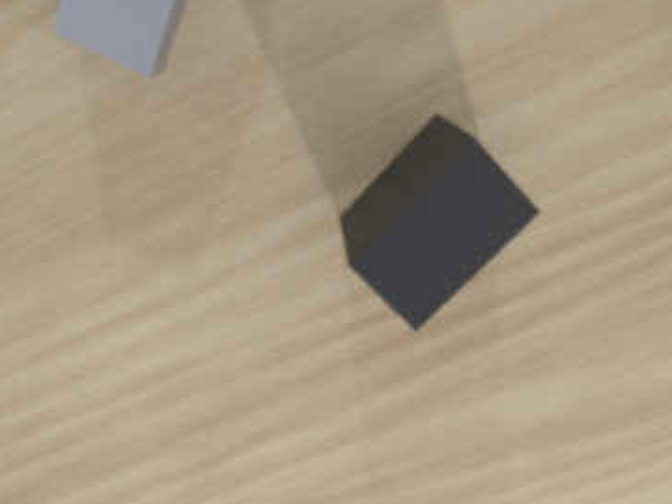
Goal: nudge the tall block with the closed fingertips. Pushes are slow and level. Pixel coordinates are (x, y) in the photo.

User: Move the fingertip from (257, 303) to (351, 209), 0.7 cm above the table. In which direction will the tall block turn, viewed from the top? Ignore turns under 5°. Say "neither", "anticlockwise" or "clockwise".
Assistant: clockwise
